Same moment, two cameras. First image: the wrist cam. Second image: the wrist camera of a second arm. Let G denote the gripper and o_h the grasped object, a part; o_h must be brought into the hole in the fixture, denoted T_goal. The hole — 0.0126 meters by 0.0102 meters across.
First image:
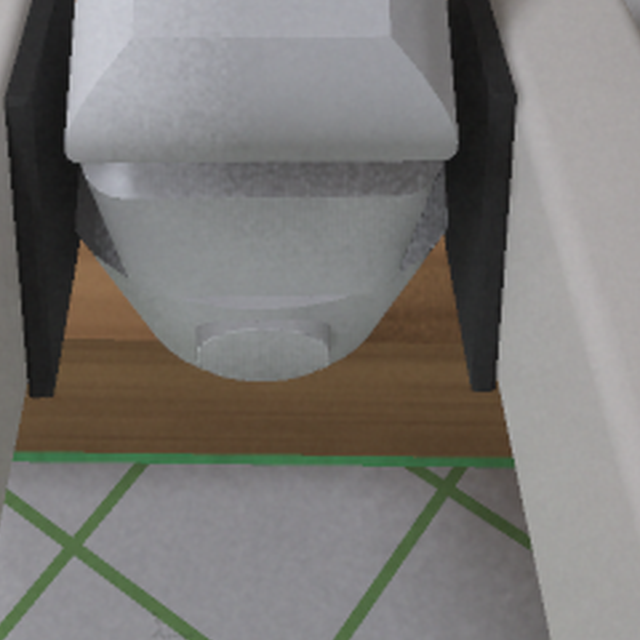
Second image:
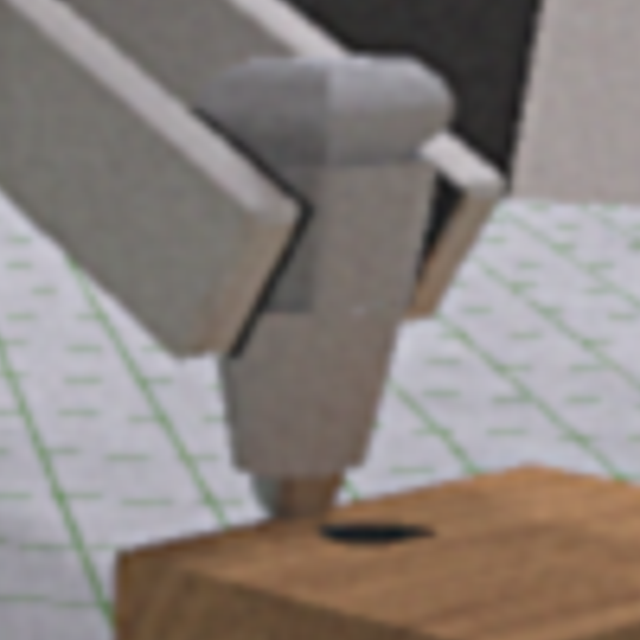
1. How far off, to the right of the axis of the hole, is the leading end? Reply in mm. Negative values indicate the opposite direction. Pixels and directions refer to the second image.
-9
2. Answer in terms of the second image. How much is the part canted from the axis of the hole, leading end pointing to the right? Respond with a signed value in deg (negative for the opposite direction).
0
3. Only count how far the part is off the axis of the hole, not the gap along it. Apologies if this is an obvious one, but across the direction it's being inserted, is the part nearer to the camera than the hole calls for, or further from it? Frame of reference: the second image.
further
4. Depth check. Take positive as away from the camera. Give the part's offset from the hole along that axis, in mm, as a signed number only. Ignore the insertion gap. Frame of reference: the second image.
+8
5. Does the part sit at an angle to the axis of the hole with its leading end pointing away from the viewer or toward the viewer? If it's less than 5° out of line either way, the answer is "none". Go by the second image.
none
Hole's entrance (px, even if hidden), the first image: (271, 187)
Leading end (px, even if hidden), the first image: (263, 328)
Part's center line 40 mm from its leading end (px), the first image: (261, 48)
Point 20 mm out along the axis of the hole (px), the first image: (272, 56)
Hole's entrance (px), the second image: (377, 534)
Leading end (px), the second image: (296, 513)
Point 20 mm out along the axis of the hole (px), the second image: (390, 356)
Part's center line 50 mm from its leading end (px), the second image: (323, 67)
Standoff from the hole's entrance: 0 mm
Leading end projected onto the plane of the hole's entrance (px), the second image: (296, 514)
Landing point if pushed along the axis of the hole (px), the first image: (263, 329)
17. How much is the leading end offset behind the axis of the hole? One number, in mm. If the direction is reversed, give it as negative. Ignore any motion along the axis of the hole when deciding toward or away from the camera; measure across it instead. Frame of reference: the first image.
-12
